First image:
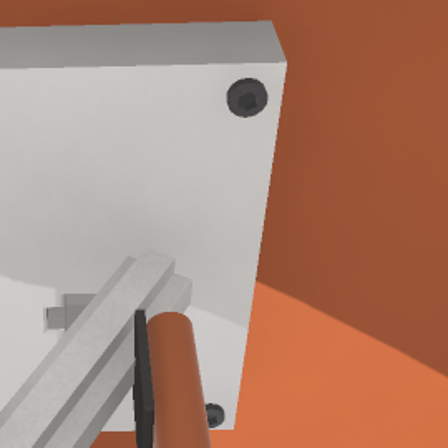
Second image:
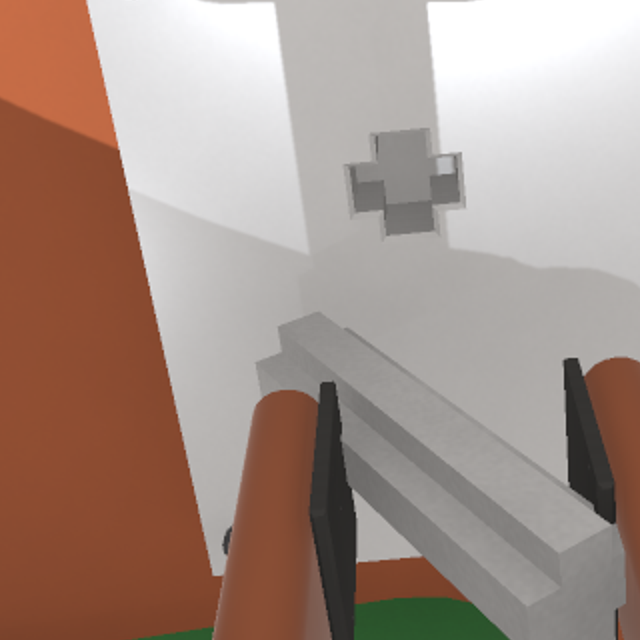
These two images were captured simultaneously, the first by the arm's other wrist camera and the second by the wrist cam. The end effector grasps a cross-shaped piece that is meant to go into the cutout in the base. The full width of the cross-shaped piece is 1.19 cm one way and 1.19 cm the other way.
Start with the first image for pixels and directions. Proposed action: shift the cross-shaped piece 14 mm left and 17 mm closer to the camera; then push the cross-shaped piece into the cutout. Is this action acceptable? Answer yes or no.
No. That move goes the wrong way. Tilt the cross-shaped piece's back end 31° right, pivoting on its tip. Shift the cross-shaped piece 14 mm left and 17 mm farther from the camera. Then push it straight in.
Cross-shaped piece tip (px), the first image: x=159, y=279
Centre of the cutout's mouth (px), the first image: x=80, y=320
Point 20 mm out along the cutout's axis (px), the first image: x=81, y=404
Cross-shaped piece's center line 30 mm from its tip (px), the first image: x=66, y=402
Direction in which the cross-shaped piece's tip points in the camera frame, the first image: [0.52, -0.56, 0.64]
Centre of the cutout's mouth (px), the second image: x=405, y=186
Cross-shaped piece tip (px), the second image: x=305, y=364
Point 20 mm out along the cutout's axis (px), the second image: x=408, y=259
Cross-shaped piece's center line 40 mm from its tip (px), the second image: x=516, y=539
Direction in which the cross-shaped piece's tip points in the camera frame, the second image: [-0.54, -0.29, 0.79]
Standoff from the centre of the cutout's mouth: 8 mm
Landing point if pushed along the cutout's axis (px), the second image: x=310, y=331
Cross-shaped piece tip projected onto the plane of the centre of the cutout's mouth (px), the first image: x=155, y=247
